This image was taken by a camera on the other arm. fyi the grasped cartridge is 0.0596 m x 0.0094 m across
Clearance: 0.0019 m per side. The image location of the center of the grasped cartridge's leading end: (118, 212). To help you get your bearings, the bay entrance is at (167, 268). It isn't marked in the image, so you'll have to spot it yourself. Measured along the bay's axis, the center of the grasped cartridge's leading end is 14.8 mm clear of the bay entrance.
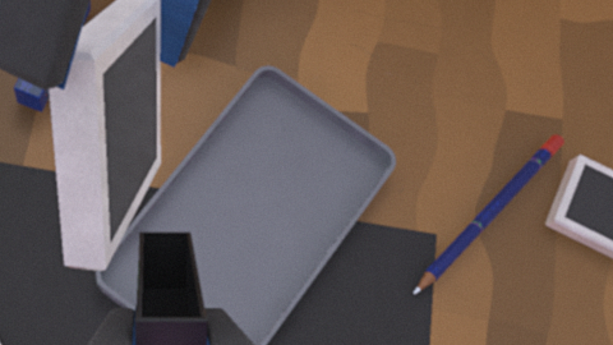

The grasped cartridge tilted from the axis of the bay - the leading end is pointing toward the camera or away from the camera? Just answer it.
Away

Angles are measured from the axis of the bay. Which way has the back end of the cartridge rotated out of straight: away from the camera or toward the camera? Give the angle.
Toward the camera, 11°

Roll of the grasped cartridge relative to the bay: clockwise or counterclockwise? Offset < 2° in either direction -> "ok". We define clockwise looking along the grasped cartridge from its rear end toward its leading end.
Clockwise

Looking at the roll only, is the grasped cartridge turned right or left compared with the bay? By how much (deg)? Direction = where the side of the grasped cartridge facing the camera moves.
Left, 13°

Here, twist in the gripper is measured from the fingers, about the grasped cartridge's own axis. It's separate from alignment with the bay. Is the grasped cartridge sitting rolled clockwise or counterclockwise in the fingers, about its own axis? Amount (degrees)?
Counterclockwise, 10°

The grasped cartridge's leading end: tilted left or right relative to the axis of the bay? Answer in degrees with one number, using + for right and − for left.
1

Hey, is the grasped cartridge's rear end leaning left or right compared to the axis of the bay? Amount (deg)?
Left, 1°

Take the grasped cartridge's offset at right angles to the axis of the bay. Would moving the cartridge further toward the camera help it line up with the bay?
Yes

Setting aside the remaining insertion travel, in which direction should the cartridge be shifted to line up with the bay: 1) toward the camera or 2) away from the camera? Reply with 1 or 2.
1

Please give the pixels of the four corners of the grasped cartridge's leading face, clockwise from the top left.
(131, 166), (155, 168), (101, 270), (71, 267)

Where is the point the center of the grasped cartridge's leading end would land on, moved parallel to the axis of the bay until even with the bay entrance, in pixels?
(119, 266)

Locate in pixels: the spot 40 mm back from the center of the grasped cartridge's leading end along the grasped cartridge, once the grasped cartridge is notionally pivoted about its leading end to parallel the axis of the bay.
(116, 47)

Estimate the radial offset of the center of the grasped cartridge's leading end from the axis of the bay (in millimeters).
13 mm

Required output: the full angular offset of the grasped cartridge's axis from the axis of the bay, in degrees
11°
